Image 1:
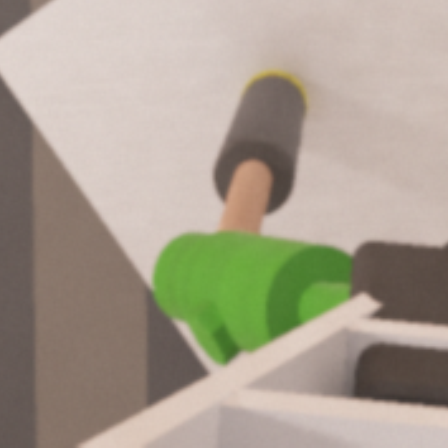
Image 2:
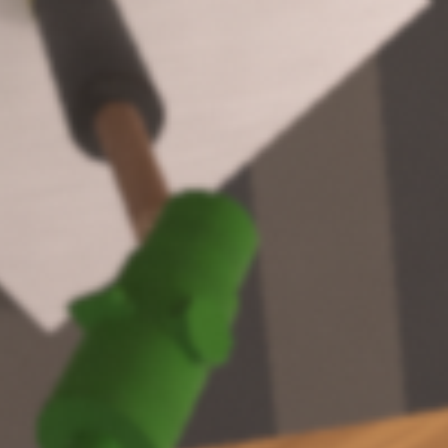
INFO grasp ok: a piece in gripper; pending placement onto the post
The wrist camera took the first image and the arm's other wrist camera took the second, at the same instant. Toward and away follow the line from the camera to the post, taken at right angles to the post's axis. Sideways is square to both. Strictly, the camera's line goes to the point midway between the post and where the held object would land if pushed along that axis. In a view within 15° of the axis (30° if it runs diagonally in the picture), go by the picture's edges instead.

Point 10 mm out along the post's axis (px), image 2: x=177, y=278
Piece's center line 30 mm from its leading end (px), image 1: x=313, y=307
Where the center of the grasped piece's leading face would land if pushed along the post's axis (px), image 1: x=195, y=265
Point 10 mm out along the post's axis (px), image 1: x=225, y=279
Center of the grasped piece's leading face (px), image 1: x=191, y=276
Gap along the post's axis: 4 mm
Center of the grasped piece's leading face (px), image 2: x=209, y=227
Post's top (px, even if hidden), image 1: x=233, y=250
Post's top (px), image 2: x=160, y=234
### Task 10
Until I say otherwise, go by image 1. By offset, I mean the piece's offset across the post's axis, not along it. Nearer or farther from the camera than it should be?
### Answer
farther
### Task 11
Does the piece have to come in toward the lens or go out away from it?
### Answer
in
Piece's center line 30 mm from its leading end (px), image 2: x=102, y=438
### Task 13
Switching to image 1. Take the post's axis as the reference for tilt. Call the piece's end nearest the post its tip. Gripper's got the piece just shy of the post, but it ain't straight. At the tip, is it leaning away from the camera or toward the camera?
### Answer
Away
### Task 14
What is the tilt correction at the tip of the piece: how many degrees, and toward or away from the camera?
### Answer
22.3° toward the camera
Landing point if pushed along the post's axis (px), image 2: x=202, y=211
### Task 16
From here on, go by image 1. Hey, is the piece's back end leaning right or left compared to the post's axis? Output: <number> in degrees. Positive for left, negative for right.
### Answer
-24.4
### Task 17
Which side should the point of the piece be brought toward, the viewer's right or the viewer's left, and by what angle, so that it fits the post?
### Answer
The viewer's right, 24.4°
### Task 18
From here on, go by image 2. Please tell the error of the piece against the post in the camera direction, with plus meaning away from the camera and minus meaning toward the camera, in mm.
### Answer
-1 mm
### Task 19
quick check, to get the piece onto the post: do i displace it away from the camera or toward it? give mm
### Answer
away from the camera, 1 mm
